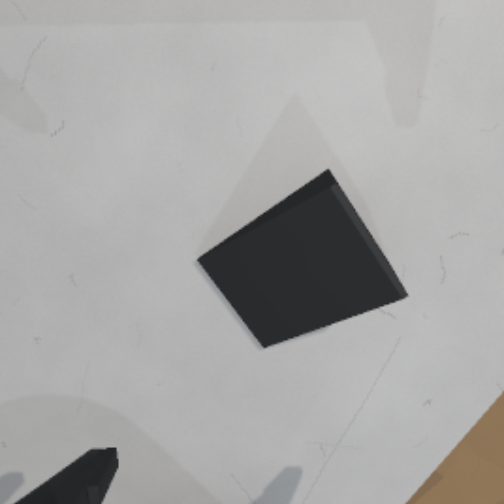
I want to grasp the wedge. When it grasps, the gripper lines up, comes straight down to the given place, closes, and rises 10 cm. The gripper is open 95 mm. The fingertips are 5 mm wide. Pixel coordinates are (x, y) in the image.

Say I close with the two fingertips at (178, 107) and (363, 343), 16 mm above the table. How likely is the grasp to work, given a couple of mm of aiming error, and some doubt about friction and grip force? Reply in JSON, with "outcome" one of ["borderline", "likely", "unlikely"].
{"outcome": "likely"}
